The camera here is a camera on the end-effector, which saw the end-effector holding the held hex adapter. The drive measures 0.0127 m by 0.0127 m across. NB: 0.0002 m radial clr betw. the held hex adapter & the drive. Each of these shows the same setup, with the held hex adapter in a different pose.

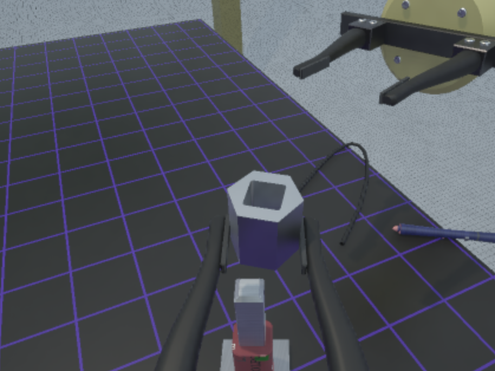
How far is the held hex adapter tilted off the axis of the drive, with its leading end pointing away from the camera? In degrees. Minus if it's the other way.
3.8
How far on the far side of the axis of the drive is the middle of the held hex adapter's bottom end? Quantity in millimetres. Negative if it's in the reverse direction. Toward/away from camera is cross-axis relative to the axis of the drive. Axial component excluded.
-0.9
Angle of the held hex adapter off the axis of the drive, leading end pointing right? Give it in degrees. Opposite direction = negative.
-1.5

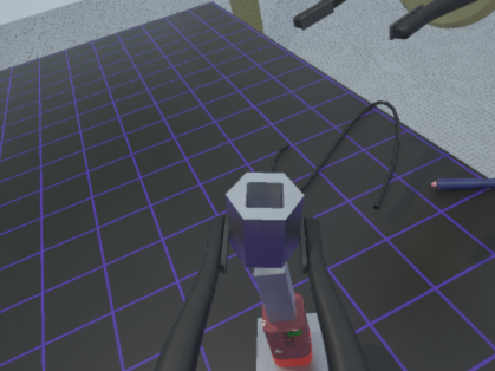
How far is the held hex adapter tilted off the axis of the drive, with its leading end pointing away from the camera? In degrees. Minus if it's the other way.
3.6
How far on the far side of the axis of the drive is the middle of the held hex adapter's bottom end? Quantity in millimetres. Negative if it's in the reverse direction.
0.1
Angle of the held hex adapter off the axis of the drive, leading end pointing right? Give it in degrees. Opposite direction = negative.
-10.4

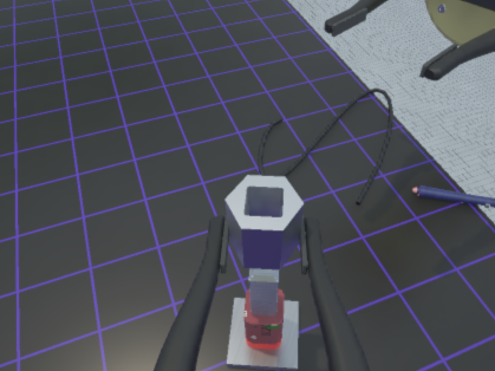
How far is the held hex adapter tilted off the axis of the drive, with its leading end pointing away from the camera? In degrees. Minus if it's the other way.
-0.1
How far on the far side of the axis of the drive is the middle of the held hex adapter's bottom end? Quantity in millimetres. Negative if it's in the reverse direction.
0.0
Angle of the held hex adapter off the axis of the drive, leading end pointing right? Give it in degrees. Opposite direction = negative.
-0.1

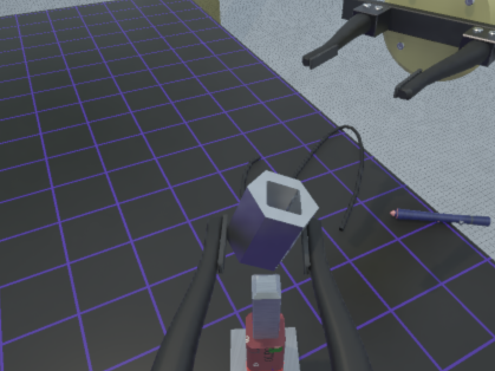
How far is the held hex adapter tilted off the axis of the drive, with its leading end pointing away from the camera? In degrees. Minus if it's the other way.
0.0
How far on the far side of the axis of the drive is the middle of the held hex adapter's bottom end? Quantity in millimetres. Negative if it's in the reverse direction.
-0.2
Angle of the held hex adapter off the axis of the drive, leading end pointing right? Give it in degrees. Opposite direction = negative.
-20.8

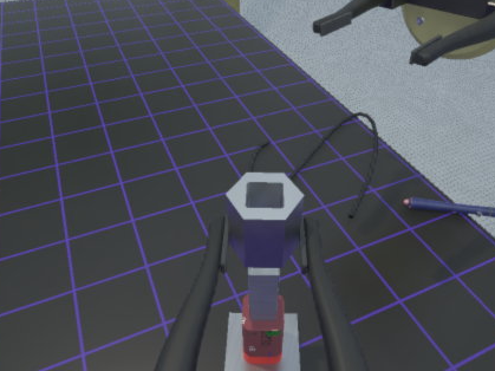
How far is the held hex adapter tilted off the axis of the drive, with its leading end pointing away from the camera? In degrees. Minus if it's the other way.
0.0
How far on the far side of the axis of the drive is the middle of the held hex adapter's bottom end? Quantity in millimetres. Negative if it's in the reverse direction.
0.0
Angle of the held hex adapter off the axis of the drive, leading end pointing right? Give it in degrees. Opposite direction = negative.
0.0

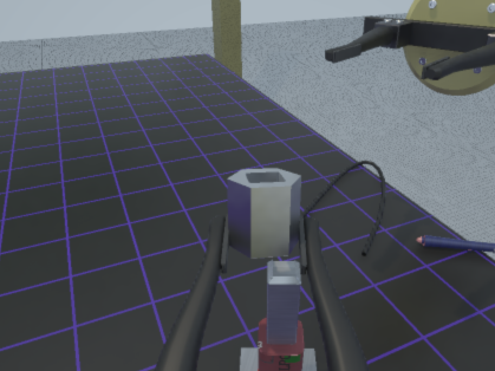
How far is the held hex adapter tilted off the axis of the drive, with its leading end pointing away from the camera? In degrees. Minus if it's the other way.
-13.8
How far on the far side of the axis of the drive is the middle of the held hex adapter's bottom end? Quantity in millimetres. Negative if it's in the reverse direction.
2.8
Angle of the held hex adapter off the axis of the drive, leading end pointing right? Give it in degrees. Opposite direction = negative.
0.5

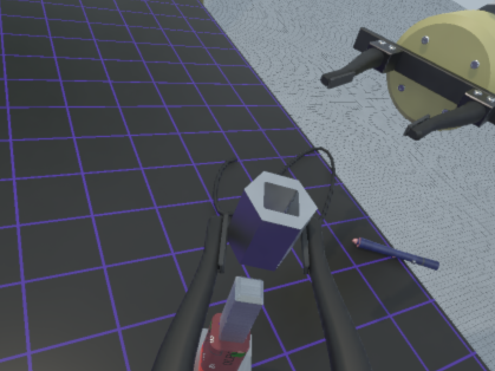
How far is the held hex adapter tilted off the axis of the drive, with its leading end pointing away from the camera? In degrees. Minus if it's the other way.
1.9
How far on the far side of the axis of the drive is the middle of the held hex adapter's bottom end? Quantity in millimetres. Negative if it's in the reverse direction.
0.4
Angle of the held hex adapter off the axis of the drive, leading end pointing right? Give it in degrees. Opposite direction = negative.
-4.0

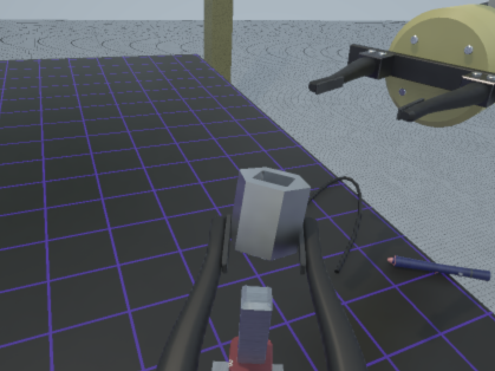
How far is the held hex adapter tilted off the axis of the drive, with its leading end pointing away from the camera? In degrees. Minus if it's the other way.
-13.9
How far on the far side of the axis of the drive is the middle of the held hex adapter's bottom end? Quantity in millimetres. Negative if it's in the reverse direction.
2.4
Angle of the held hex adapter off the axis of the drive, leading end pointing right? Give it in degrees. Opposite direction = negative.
-4.5
